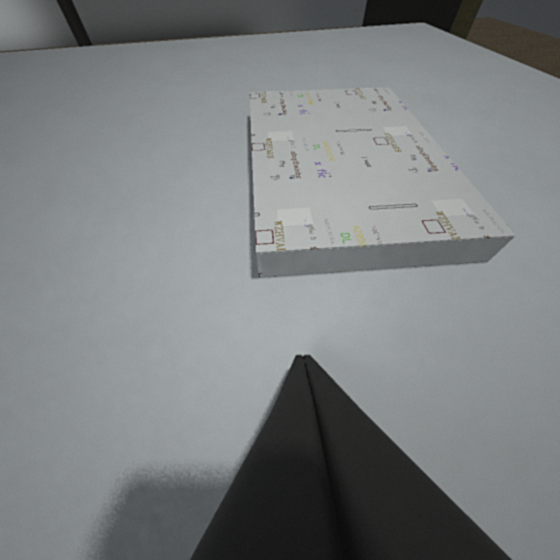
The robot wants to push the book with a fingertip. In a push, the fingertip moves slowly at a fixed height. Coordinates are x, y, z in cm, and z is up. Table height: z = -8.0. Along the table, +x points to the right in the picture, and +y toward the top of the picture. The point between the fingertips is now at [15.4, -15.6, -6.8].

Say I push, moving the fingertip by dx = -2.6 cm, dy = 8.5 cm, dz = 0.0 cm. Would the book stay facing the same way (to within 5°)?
No
